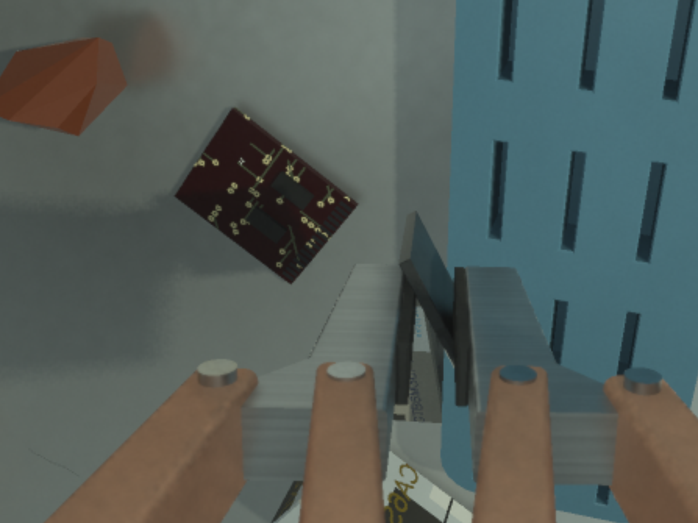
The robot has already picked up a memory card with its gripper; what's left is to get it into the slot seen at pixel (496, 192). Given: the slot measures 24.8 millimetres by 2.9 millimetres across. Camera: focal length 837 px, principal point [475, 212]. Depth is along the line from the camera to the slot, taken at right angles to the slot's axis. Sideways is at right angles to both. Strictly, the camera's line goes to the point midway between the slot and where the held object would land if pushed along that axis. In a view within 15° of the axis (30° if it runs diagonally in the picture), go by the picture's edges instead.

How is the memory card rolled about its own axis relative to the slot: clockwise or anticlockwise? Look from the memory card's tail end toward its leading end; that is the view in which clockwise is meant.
anticlockwise
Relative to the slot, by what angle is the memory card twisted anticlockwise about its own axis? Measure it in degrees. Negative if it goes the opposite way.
30
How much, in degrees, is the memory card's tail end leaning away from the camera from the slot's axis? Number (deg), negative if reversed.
-19
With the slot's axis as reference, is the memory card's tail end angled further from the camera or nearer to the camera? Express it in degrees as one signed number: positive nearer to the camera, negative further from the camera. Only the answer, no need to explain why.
19
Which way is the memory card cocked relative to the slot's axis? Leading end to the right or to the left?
left
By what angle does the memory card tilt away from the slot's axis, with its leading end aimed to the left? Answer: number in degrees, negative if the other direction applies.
8
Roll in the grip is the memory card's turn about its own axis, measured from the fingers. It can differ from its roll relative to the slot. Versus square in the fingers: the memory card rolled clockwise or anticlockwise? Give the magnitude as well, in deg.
anticlockwise, 28°
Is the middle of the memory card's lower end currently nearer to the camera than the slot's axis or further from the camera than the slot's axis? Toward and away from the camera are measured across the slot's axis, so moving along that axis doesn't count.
further
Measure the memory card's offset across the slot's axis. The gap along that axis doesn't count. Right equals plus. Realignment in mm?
4.8 mm
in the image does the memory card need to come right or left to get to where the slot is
right
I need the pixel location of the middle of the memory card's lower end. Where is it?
[438, 264]
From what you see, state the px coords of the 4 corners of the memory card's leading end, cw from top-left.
[406, 214], [416, 210], [468, 311], [459, 316]
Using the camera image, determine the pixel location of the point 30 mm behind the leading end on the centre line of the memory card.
[437, 319]
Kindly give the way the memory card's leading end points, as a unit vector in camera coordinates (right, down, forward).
[-0.04, -0.25, 0.97]
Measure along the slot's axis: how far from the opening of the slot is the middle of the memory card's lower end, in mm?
26.2 mm
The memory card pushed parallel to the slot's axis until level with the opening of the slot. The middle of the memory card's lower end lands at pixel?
[467, 204]
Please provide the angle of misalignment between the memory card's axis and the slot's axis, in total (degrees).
21°
